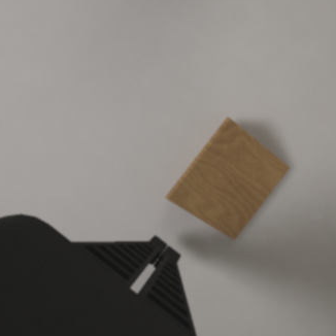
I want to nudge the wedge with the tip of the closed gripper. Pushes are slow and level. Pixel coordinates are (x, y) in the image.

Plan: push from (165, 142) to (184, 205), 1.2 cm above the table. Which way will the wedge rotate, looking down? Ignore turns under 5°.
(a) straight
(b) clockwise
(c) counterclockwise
c

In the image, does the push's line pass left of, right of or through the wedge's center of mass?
Left of it

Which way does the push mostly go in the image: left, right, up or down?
down
